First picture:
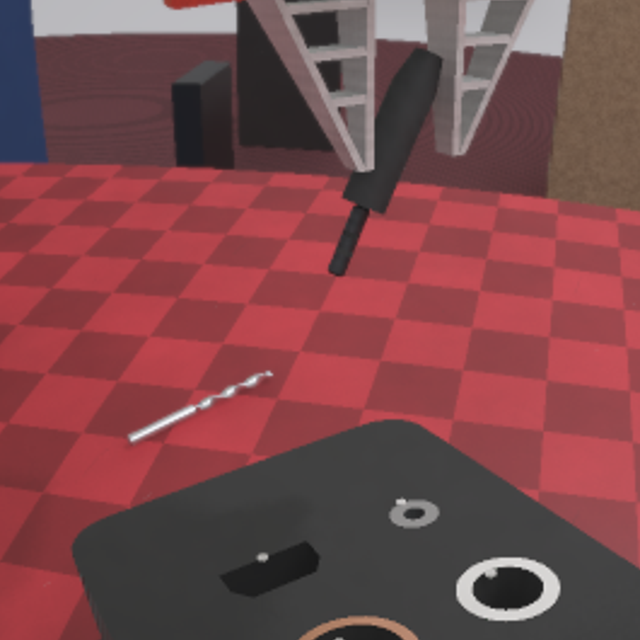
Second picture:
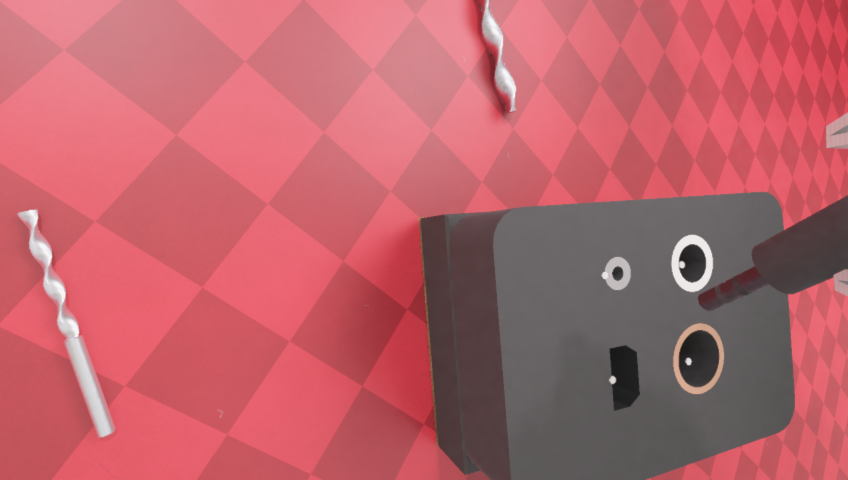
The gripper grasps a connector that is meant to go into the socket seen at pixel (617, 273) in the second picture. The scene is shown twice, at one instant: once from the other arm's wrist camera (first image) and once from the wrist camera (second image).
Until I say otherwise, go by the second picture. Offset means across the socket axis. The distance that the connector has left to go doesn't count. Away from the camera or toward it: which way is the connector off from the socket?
toward

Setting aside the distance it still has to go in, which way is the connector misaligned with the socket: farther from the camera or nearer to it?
Nearer

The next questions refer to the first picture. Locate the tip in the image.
(334, 274)

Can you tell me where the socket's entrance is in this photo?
(414, 513)

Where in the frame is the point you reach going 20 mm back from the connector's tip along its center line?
(374, 177)

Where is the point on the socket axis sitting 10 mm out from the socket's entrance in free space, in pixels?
(409, 468)

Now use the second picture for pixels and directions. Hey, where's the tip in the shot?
(704, 303)

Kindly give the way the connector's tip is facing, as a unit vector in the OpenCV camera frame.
[-0.30, 0.51, 0.81]

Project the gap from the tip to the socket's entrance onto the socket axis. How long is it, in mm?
43.1 mm

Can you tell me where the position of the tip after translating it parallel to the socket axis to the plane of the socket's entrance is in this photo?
(556, 284)

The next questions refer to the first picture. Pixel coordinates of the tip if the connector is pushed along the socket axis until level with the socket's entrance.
(357, 471)

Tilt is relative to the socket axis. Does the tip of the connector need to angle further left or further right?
Further right

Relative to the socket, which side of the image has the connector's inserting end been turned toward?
Left
